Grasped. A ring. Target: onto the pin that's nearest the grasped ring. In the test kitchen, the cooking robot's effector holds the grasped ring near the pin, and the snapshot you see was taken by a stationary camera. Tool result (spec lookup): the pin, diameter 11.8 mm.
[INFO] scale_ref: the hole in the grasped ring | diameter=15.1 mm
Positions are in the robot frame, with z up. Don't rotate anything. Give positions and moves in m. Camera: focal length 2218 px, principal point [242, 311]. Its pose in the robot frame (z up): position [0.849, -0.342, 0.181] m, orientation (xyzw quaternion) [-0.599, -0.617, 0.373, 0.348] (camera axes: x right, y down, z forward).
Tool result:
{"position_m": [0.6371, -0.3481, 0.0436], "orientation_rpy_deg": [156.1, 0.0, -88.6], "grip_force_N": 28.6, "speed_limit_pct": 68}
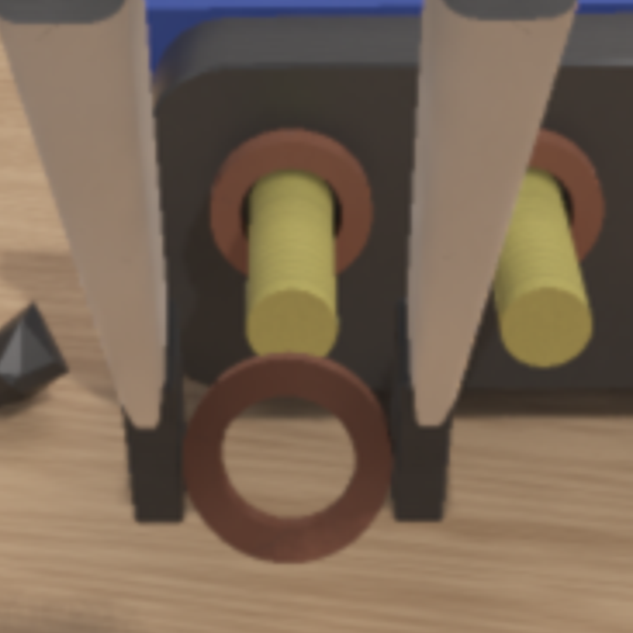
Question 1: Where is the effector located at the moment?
[0.6371, -0.3481, 0.0436]
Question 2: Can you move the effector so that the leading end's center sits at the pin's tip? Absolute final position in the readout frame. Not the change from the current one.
[0.5947, -0.3488, 0.0361]
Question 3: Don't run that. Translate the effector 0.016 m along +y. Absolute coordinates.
[0.6371, -0.3321, 0.0436]
